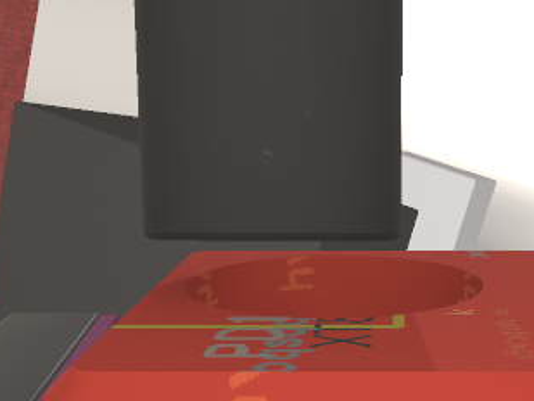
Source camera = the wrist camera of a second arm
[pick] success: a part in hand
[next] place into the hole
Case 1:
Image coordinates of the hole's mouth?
[334, 282]

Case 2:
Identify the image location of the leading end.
[274, 239]

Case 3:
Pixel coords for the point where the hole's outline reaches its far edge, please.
[330, 255]

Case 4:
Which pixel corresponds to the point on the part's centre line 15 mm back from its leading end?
[271, 82]

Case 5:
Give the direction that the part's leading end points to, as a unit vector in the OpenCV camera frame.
[0.00, 0.99, 0.16]

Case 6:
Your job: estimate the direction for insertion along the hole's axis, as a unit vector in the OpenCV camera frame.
[0.00, 0.94, 0.33]

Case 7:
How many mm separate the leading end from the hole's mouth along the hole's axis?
4.5 mm

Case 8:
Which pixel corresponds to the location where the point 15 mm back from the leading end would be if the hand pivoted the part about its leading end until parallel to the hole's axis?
[268, 79]

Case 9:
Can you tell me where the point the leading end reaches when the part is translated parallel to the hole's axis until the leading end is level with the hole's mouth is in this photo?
[275, 284]

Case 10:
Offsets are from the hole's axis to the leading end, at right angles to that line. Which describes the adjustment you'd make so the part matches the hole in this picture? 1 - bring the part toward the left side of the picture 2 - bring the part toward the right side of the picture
2

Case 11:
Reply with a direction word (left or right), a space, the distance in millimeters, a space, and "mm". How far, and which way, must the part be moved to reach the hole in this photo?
right 6.0 mm

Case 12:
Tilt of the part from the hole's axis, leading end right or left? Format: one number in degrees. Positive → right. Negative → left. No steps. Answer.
-0.9

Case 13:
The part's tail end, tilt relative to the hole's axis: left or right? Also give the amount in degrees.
0.9° right

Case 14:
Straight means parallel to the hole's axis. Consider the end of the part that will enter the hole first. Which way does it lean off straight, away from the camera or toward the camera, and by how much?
Toward the camera, 10.0°

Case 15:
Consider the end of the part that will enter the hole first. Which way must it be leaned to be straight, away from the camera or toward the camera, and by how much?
Away from the camera, 10.0°

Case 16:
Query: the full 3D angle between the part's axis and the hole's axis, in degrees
10.0
